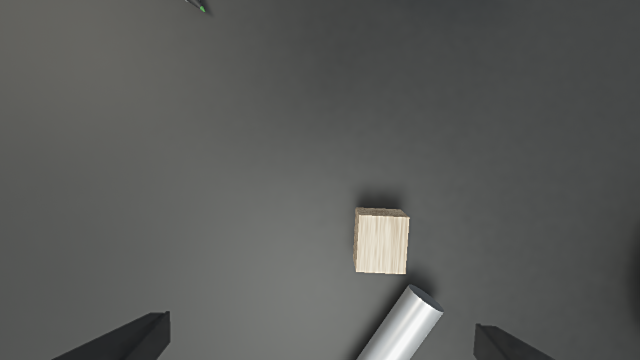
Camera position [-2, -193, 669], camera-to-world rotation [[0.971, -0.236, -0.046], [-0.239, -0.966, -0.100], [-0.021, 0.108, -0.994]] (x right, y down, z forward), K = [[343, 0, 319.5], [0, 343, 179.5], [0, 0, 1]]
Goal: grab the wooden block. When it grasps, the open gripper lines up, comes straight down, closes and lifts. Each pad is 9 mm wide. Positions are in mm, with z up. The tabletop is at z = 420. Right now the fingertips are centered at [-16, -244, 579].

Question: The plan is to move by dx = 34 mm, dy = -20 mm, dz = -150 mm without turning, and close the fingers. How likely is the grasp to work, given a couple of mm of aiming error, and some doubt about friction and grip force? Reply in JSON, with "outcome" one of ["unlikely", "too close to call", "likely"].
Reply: {"outcome": "likely"}
